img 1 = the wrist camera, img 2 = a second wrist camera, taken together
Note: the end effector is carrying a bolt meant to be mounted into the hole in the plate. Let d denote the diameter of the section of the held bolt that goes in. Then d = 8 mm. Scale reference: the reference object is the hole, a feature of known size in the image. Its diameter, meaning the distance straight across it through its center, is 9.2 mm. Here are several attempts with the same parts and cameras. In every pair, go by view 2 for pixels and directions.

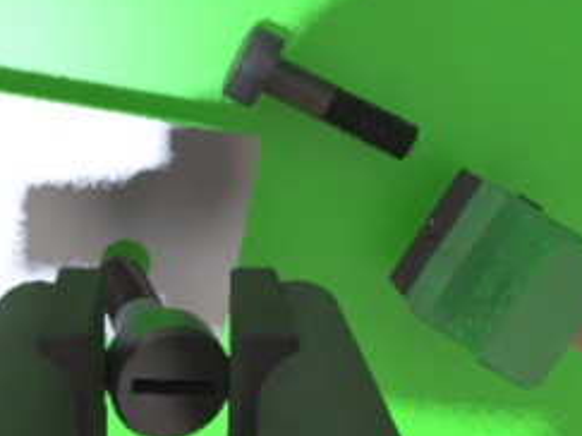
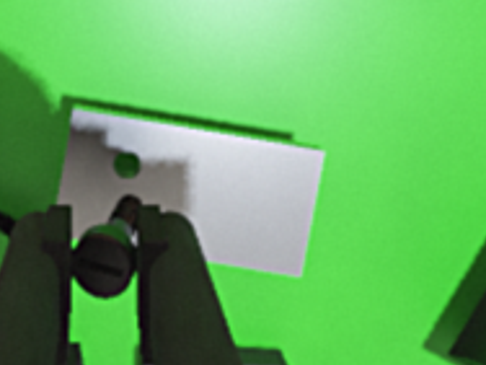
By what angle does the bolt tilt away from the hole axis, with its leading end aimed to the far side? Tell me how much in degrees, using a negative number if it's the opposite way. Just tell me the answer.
+4
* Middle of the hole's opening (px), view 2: [127, 165]
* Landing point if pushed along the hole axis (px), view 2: [127, 178]

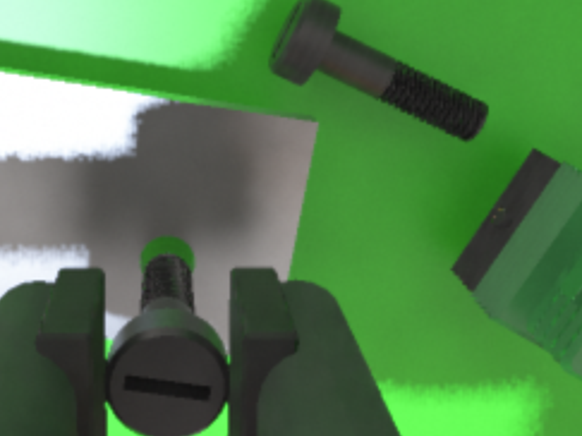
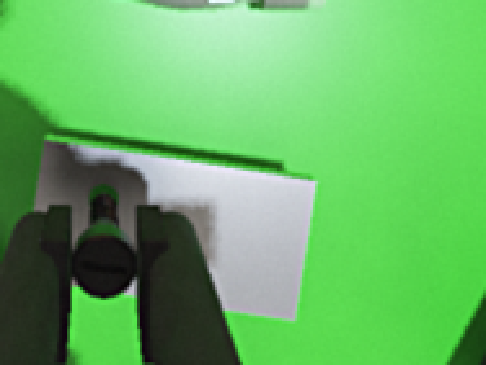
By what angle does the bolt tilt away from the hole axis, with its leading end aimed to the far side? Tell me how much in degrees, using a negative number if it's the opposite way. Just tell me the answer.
0
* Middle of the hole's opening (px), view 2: [103, 199]
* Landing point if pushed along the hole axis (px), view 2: [103, 199]
